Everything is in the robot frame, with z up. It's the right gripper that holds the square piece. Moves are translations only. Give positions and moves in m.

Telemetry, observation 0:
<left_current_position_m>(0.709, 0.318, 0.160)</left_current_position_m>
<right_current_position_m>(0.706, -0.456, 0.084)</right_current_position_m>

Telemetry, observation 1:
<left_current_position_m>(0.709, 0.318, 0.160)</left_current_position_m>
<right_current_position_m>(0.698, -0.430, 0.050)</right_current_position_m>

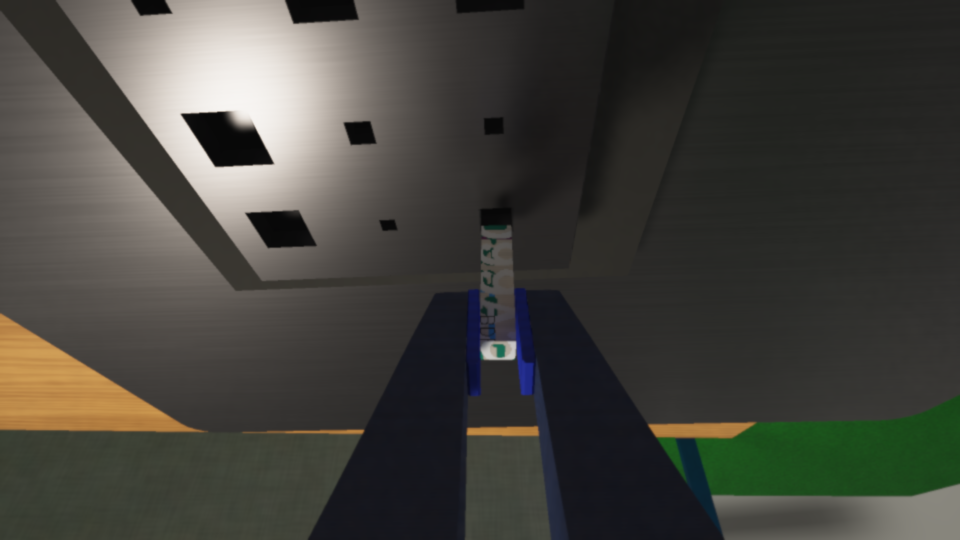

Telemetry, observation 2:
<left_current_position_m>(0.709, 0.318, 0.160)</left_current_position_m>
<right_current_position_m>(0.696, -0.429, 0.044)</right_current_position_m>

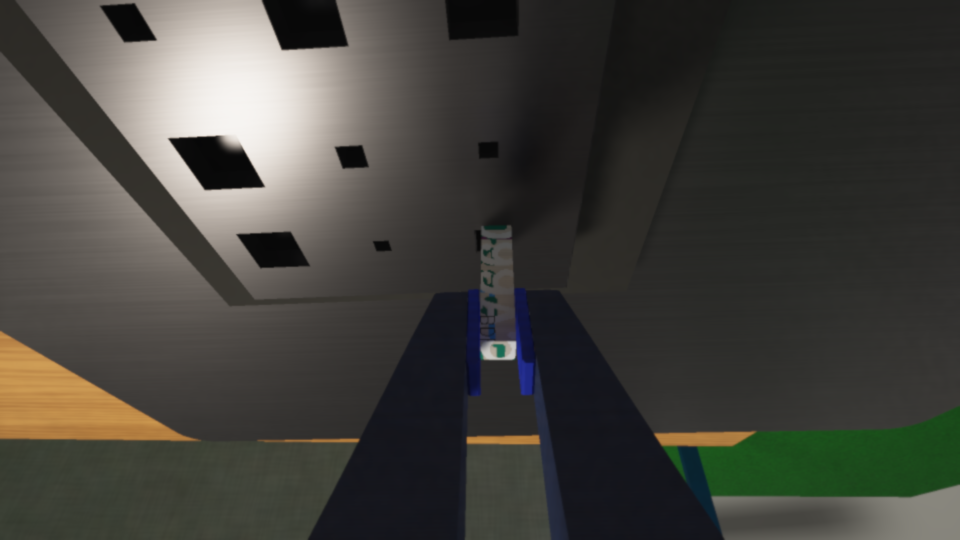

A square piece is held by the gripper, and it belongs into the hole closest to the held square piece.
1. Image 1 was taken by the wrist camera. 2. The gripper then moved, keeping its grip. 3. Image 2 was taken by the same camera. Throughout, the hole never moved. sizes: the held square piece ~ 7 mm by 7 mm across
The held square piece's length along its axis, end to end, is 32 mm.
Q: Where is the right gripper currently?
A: (0.696, -0.429, 0.044)
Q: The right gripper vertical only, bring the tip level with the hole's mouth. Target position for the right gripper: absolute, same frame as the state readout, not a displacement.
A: (0.696, -0.429, 0.044)
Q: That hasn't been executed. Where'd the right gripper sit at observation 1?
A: (0.698, -0.430, 0.050)
